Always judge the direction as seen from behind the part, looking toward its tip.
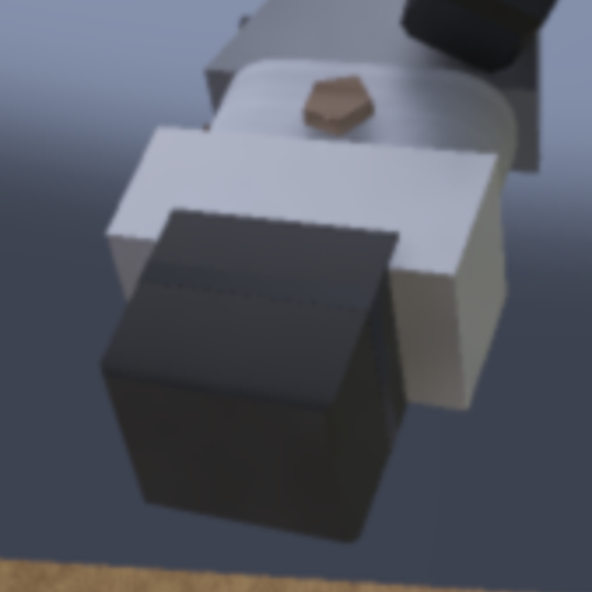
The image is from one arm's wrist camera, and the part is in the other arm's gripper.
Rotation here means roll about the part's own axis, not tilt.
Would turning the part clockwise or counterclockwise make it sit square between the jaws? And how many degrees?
30 degrees counterclockwise

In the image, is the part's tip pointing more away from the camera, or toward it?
Toward

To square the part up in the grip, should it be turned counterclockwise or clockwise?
Counterclockwise
